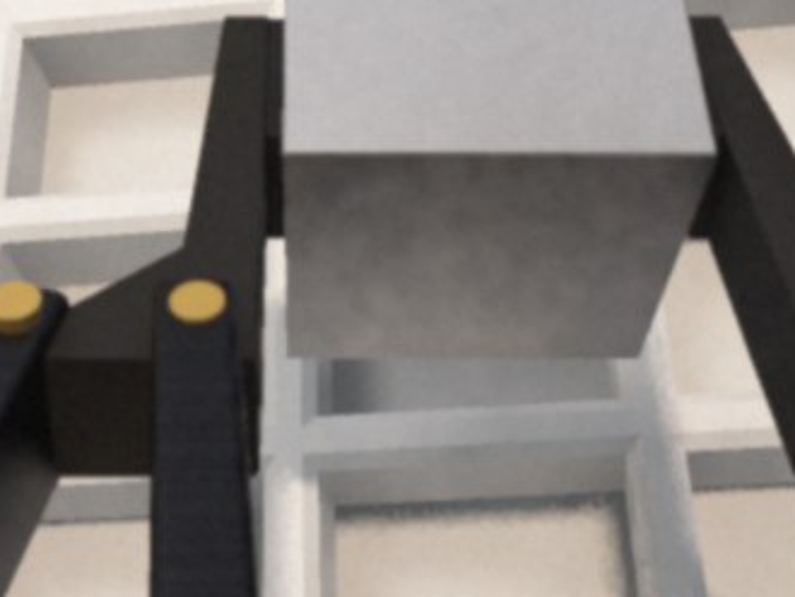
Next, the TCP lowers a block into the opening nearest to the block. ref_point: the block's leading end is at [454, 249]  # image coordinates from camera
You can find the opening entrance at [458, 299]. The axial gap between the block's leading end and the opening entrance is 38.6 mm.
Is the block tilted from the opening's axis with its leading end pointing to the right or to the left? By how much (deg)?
Left, 9°
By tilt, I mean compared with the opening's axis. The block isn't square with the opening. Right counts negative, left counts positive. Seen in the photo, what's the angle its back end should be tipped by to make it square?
9°
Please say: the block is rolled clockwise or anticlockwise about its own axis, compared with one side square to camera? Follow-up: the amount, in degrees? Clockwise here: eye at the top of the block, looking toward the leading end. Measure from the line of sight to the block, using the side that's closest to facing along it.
Anticlockwise, 12°
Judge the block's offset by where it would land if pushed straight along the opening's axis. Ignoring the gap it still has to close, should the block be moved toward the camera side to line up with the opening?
No
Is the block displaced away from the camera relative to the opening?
No
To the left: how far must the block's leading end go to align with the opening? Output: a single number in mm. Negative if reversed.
1
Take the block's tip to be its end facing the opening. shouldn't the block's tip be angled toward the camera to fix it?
no
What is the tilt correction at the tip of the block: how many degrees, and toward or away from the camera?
4° away from the camera
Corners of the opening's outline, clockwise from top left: [312, 214], [594, 193], [620, 394], [315, 412]
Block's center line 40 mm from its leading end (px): [483, 62]
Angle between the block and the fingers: 69°
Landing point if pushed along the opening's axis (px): [472, 358]
